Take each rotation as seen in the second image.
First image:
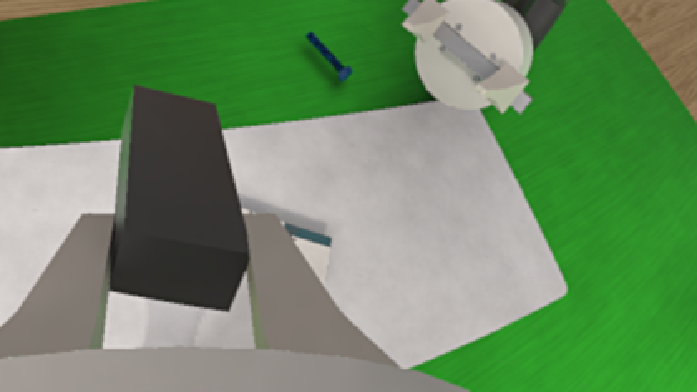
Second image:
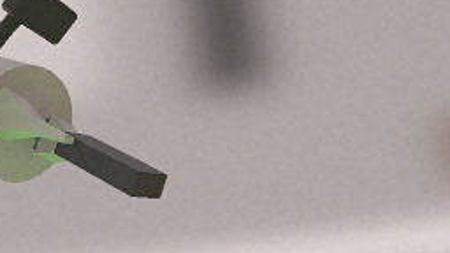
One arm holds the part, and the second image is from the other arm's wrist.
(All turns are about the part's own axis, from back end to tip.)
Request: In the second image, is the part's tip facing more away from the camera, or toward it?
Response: Toward
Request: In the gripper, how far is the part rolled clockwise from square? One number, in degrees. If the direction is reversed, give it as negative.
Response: -15
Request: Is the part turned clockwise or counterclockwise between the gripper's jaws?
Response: Counterclockwise
